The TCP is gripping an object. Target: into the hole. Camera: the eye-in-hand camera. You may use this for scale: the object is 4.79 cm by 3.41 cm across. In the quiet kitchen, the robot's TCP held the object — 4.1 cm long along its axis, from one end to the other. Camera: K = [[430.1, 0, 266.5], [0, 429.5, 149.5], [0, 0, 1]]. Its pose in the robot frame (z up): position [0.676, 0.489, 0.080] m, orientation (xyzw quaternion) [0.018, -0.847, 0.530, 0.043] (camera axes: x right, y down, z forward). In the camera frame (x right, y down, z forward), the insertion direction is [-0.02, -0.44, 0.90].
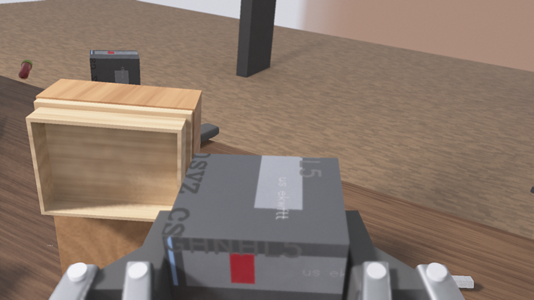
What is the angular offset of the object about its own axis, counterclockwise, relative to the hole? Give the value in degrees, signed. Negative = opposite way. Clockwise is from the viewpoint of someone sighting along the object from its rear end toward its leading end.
5
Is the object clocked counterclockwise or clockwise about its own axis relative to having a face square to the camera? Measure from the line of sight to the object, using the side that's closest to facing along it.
Counterclockwise
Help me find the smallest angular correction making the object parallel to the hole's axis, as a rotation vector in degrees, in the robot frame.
[5, 0, 4]
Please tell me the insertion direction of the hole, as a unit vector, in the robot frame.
[0.00, -1.00, 0.00]
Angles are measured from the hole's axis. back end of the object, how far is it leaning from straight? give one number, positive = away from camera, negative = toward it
+6°
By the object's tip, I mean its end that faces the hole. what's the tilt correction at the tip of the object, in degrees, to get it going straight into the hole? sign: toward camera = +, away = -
-6°
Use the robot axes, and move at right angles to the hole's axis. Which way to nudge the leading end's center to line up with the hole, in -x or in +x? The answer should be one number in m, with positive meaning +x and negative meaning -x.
0.0603
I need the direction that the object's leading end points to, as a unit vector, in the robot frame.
[-0.08, -0.99, 0.10]
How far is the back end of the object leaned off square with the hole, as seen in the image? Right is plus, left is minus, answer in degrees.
-3°
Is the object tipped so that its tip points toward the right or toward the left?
Its tip points toward the right.
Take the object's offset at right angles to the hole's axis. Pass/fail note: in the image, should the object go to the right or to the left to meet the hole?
To the left
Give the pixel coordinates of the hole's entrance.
(108, 174)
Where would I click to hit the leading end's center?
(265, 196)
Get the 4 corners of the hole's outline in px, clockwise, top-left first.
(30, 121), (177, 133), (177, 220), (44, 211)
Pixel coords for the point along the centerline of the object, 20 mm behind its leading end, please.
(261, 234)
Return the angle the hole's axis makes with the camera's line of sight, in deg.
34
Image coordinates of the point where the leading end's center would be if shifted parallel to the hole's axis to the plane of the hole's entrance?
(265, 174)
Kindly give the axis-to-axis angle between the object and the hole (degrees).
7
